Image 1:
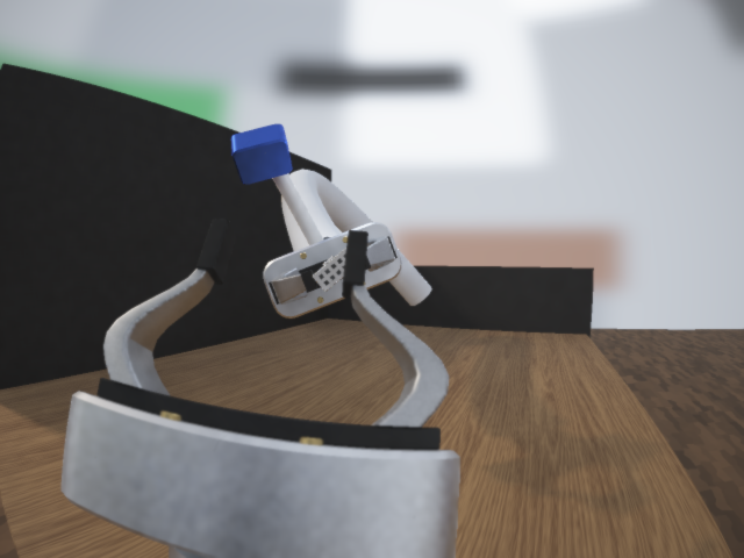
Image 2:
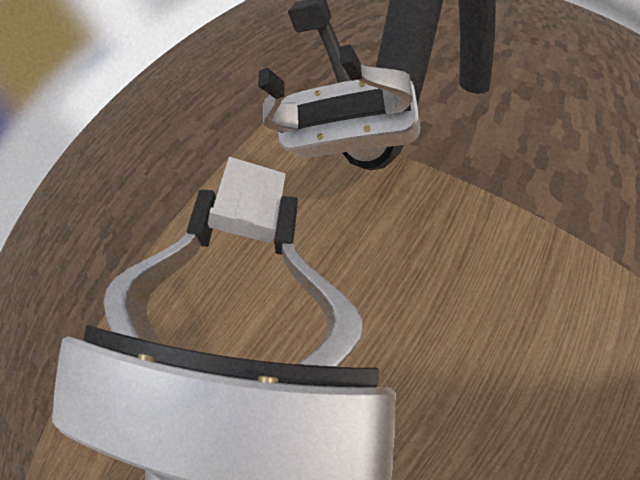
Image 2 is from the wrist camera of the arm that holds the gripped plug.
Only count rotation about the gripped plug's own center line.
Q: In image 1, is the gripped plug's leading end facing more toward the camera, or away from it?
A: Toward
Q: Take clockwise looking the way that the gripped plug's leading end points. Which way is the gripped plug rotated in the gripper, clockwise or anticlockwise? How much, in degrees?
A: Clockwise, 19°
